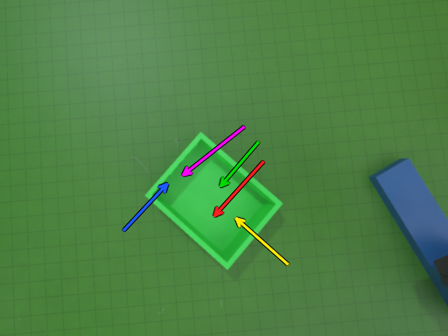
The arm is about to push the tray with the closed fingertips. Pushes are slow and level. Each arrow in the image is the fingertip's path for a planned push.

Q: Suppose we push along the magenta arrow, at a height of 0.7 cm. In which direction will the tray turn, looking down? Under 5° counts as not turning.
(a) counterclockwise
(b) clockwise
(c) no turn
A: a
